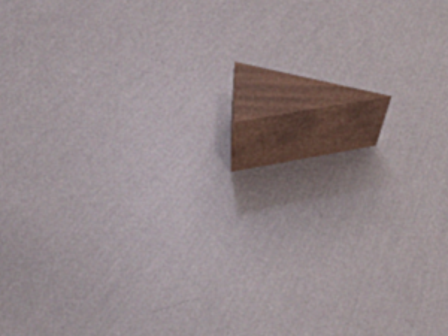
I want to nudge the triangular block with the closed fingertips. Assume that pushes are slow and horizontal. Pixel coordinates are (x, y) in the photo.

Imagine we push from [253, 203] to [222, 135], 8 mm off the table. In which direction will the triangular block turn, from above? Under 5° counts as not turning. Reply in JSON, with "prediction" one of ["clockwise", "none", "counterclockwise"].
{"prediction": "clockwise"}

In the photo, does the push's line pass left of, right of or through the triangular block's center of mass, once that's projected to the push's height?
Left of it

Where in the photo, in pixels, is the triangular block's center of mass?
[282, 117]

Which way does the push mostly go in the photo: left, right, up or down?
up
